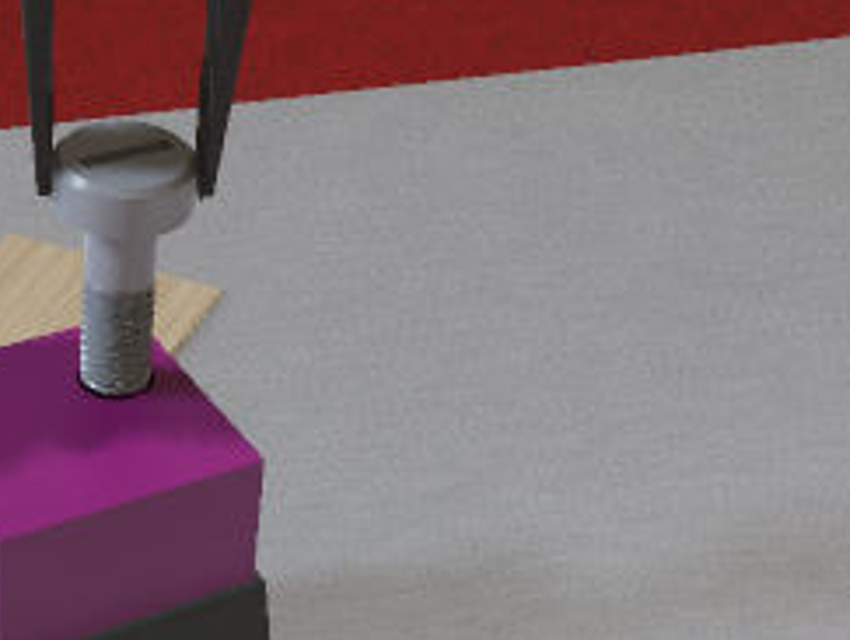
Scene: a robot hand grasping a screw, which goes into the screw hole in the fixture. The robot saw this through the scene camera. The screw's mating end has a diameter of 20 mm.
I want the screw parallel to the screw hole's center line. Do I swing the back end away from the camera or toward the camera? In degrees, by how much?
0°

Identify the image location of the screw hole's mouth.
(115,377)

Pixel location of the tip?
(114,374)

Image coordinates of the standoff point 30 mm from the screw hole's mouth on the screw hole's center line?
(119,287)

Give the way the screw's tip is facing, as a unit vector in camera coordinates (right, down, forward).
[-0.10, 0.82, 0.56]

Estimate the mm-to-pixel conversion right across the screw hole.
3.7

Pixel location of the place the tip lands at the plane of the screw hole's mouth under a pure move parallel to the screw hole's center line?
(114,378)
